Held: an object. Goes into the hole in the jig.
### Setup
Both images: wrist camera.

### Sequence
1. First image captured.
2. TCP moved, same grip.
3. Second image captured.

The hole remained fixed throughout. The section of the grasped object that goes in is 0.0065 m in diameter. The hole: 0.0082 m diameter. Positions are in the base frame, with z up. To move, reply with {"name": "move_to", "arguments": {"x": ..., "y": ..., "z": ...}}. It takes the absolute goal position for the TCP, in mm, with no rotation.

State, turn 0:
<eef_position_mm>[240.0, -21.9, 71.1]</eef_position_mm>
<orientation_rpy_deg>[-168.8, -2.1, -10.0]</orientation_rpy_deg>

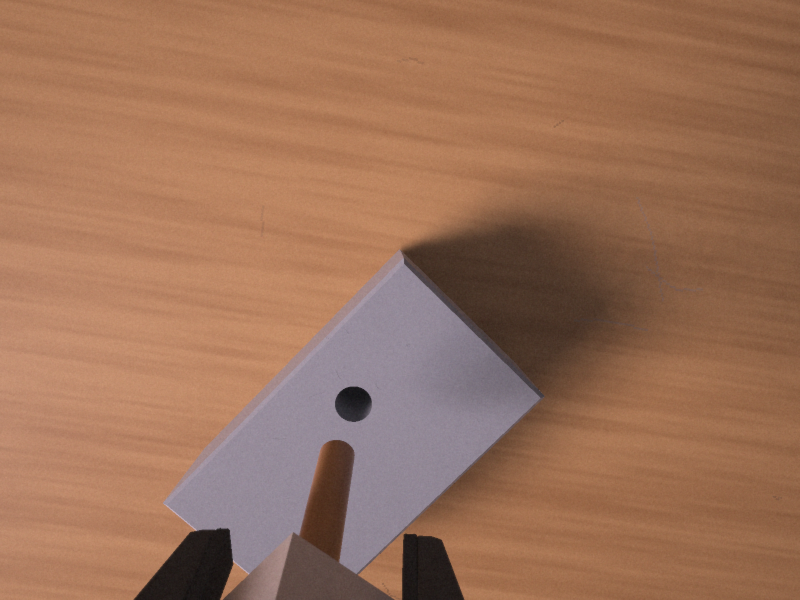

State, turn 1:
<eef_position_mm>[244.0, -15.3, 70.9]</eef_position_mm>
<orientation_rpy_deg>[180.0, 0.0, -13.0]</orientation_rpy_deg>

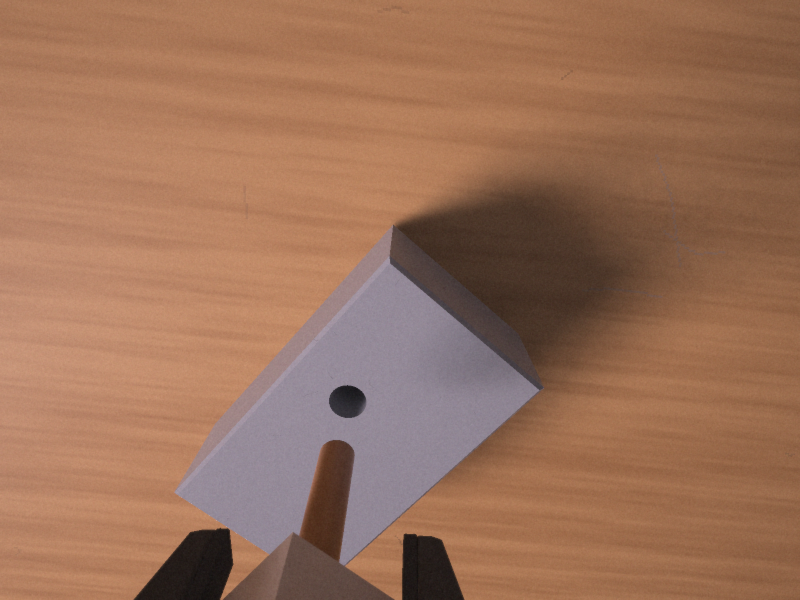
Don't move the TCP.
{"name": "move_to", "arguments": {"x": 244.0, "y": -15.3, "z": 70.9}}

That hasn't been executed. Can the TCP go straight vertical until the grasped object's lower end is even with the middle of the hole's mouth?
{"name": "move_to", "arguments": {"x": 244.0, "y": -15.3, "z": 53.2}}
